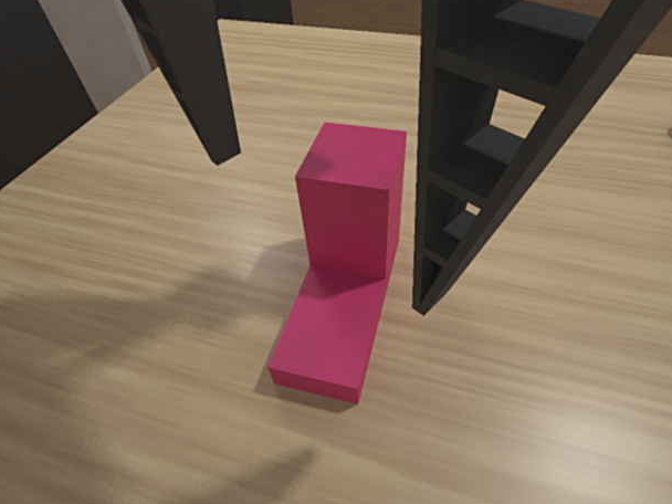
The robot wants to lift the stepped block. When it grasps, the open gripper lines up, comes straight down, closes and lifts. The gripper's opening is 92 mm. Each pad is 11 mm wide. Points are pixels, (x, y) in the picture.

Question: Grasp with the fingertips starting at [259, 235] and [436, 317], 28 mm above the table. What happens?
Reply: It slips out of the fingers as they lift.
